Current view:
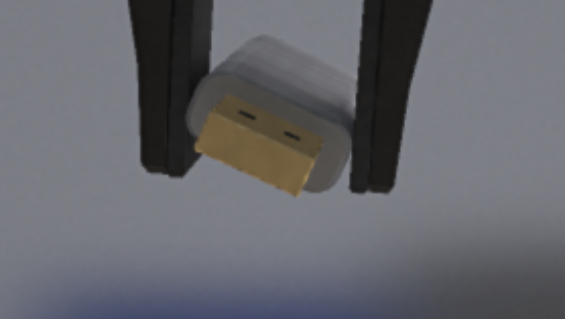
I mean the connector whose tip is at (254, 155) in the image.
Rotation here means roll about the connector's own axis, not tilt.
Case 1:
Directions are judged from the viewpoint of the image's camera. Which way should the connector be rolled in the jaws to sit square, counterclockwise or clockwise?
Counterclockwise
